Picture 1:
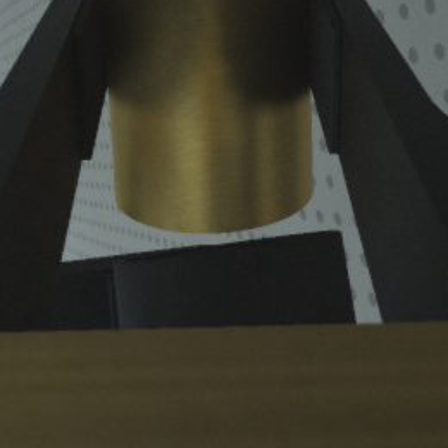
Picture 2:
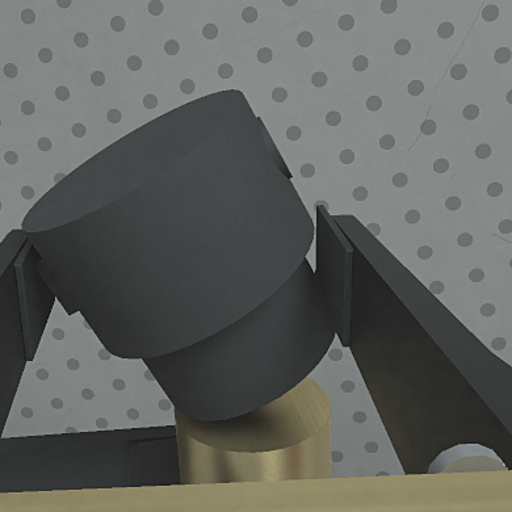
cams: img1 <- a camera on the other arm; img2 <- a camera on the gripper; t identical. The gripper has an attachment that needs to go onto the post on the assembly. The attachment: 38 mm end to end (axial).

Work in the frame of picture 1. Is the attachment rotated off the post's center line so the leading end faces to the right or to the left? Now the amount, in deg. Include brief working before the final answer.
Leading end at (226, 245)
10 mm back along its center line: (237, 324)
If it were straight, that would be at (229, 314)
The difference has a component of 7.1 px to the right
At about 7.56 px/mm, that's 7.1 / 7.56 = 0.9 mm
Its back end leans asin(0.9 / 10) = 5° that way, so its leading end points to the left
Answer: 5° left

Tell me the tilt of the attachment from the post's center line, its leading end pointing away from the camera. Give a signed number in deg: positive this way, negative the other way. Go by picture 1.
25

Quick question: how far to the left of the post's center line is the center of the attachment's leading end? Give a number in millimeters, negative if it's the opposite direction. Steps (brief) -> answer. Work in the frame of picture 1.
Leading end at (226, 245), post at (214, 189)
Gap along the axis ≈ 8.5 mm
Pushed straight on, it lands at (224, 185)
Its miss has a component of 10.2 px to the right
Scale that way ≈ 7.7 px/mm
Offset = 10.2 / 7.7 = 1.3 mm
Answer: -1.3

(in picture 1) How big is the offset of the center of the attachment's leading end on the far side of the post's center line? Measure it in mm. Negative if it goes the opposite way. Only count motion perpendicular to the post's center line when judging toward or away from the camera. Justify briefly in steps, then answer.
Picture 1: leading end at (226, 245), post at (214, 189)
Picture 2: leading end at (252, 353), post at (251, 404)
Let g be the gap along the axis, d the offset away from picture 1's camera, and s the offset to the right in picture 1
s ≈ 1.3 mm
In picture 1 it looks 7.4 mm out along the axis: 0.92 g - 0.39 d = 7.4
In picture 2 it looks 0.6 mm across the axis (right is positive): 0.94 d - 0.33 s = 0.6
Solving: g = 8.5 mm, d = 1.1 mm
Answer: 1.1
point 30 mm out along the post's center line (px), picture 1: (223, 396)
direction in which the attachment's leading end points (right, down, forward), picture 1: [-0.14, -0.97, 0.22]
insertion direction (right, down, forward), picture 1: [-0.04, -0.98, -0.21]
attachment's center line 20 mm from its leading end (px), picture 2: (191, 255)
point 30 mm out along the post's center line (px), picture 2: (241, 233)
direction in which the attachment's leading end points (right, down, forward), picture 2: [0.50, 0.81, 0.30]
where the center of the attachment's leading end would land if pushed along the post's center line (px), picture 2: (254, 399)
